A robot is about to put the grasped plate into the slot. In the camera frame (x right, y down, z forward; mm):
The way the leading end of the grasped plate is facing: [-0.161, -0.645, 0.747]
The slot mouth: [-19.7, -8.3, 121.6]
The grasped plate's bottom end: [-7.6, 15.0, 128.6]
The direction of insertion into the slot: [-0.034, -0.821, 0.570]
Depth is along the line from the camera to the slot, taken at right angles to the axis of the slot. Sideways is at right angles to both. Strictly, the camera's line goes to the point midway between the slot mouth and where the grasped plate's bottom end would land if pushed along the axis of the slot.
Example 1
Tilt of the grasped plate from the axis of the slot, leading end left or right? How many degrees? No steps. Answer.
left, 5.8°

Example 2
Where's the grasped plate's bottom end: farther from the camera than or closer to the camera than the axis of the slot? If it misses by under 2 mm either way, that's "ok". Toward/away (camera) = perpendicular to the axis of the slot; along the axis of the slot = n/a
farther

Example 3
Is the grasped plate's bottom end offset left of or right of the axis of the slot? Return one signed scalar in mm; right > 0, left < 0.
14

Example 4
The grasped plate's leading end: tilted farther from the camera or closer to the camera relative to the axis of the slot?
farther
